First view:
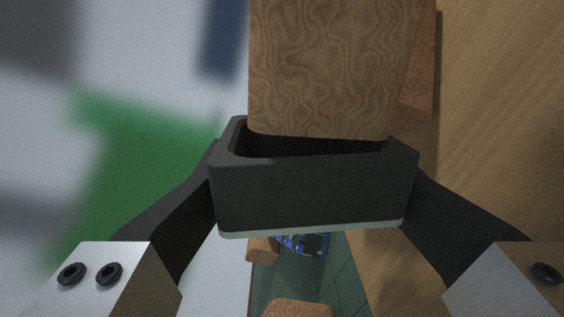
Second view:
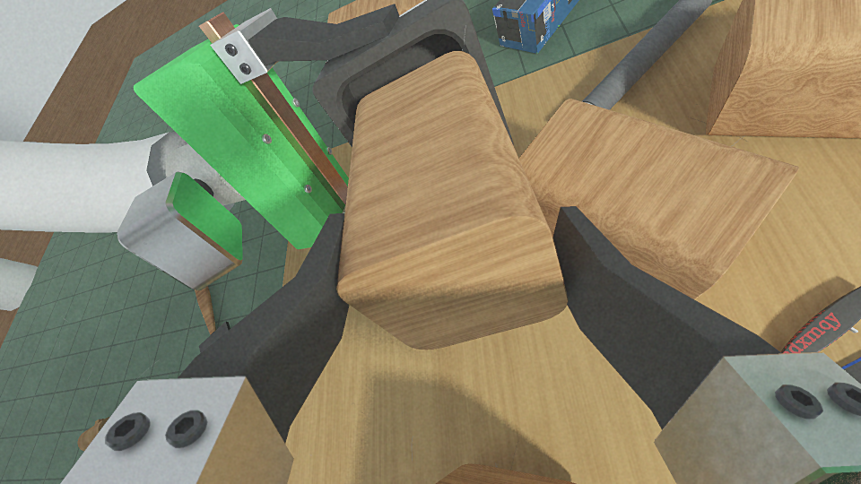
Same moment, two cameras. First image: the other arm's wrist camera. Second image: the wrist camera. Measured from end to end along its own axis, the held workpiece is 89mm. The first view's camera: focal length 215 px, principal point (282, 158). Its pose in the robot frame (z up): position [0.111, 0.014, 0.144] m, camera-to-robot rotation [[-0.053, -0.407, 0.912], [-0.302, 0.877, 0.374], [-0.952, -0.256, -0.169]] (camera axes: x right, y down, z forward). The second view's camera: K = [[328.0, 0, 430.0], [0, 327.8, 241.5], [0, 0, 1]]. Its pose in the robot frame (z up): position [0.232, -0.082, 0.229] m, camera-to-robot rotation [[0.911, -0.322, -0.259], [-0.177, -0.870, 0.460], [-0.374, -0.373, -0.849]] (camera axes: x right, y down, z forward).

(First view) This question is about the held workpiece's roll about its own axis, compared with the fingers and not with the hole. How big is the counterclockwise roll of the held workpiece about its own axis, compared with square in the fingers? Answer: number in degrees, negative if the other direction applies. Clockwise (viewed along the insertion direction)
24

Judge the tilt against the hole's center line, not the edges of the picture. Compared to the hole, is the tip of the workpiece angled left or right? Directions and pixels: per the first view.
Left.

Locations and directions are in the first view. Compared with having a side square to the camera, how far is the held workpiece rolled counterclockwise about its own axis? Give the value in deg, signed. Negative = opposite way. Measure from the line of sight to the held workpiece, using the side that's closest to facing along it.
12

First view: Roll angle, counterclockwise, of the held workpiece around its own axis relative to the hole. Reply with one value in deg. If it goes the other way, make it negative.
-1

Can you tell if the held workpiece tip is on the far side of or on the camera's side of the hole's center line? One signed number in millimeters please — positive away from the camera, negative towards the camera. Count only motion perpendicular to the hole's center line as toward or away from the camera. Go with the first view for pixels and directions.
4.7

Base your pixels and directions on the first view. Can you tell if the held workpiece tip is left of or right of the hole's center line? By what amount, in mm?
4.2 mm right

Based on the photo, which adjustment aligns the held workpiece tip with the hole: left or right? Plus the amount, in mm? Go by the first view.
4.2 mm left
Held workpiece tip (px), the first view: (309, 119)
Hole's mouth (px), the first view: (300, 129)
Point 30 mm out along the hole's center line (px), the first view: (301, 57)
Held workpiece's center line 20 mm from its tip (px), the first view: (315, 74)
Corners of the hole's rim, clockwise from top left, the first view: (242, 117), (340, 113), (395, 149), (229, 157)
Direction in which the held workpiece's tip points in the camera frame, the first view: [-0.08, 0.91, 0.40]
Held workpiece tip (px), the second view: (433, 130)
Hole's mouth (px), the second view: (420, 121)
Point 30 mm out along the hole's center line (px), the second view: (422, 155)
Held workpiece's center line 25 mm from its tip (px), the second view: (438, 163)
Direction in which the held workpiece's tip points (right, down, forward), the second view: [-0.09, -0.76, 0.64]
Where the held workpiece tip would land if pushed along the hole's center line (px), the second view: (432, 127)
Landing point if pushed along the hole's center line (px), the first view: (309, 126)
